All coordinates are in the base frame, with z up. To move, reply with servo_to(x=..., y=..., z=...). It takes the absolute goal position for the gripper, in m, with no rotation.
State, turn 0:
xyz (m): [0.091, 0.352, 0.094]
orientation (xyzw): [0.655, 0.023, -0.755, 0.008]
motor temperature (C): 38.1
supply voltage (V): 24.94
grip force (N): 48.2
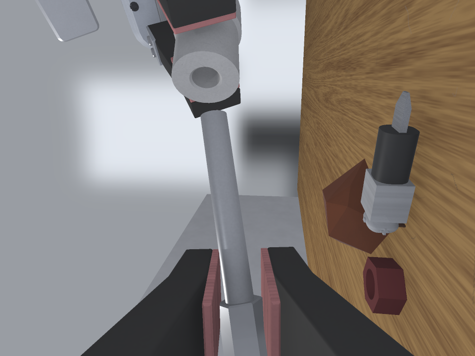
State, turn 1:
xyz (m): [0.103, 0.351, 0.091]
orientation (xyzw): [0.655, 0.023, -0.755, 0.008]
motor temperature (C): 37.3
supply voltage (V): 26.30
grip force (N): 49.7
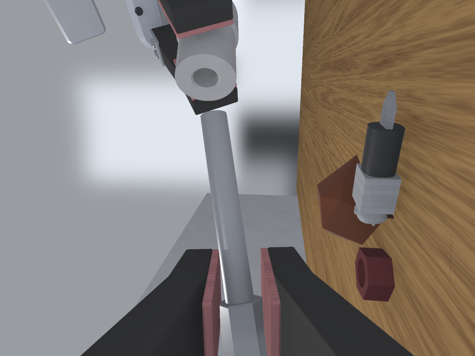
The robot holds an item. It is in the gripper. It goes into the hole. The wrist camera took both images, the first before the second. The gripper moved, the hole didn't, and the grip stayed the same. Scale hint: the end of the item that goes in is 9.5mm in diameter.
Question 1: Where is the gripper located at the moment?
[0.103, 0.351, 0.091]

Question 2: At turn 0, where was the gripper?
[0.091, 0.352, 0.094]
